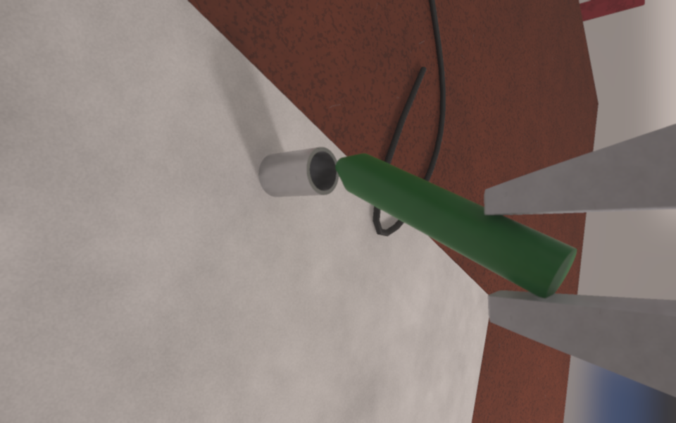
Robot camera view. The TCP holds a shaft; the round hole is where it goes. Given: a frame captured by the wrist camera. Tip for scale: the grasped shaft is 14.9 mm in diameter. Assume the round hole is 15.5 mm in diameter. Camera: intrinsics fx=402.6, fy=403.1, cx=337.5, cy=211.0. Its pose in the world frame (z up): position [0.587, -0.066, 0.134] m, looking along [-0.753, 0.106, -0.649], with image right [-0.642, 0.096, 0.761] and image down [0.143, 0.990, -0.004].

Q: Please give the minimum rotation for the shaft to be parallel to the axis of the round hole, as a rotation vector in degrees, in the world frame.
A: [24, -5, 0]

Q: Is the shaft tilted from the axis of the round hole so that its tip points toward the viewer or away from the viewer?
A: away

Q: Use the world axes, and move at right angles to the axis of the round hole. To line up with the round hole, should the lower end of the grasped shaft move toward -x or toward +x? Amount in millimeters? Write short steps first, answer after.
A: Move toward the bottom of the picture ≈ 1.8 mm, along [0.00, 1.00, 0.00]
Move away from the viewer ≈ 2.6 mm, along [-1.00, 0.00, 0.00]
x: 1.8 × 0.0 + 2.6 × -1.0 = -2.6 mm
Final answer: 2.6 mm -x

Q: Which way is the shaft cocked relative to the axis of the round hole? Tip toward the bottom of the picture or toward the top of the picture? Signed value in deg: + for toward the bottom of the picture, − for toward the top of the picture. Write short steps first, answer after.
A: Tip at (341, 164)
50 mm back along its center line: (458, 223)
If it were straight, that would be at (475, 150)
The difference has a component of 71.1 px toward the bottom of the picture
At about 3.46 px/mm, that's 71.1 / 3.46 = 20.5 mm
Its tail end leans asin(20.5 / 50) = 24° that way, so its tip points toward the top of the picture
Final answer: -24

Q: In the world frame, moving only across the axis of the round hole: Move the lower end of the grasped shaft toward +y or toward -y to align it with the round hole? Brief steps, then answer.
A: Move toward the bottom of the picture ≈ 1.8 mm, along [0.00, 1.00, 0.00]
Move away from the viewer ≈ 2.6 mm, along [-1.00, 0.00, 0.00]
y: 1.8 × 1.0 + 2.6 × 0.0 = 1.8 mm
Final answer: +y

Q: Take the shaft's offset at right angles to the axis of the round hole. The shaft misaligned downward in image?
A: No

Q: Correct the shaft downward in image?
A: Yes

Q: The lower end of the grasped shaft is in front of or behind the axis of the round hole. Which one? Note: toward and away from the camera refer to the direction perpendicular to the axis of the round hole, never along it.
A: in front

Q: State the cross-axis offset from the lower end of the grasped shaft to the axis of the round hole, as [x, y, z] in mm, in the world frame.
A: [-2.6, 1.7, 0.0]

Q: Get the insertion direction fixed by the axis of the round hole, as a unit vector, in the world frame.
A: [0.00, 0.00, -1.00]
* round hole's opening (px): (323, 171)
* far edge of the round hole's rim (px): (336, 169)
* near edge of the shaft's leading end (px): (335, 164)
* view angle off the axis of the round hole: 48°
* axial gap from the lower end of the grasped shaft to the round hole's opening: 11.3 mm
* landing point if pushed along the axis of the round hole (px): (318, 166)
